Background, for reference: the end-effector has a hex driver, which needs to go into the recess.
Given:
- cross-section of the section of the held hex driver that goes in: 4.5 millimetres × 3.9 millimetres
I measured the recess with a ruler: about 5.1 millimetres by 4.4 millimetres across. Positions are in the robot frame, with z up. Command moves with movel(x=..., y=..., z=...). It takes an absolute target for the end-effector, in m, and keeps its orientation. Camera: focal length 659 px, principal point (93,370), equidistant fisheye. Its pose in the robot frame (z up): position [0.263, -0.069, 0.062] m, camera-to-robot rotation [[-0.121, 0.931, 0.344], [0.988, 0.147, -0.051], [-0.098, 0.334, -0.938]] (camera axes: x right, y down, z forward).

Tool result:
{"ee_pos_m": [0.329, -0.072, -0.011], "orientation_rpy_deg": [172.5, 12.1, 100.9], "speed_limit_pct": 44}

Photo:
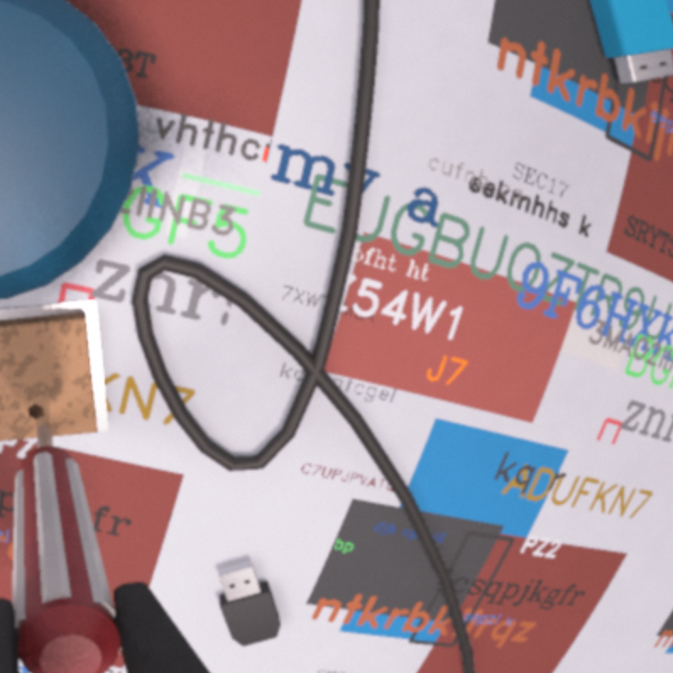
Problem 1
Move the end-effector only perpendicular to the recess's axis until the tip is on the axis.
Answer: movel(x=0.325, y=-0.075, z=-0.011)

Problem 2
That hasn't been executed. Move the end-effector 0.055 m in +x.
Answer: movel(x=0.384, y=-0.072, z=-0.011)
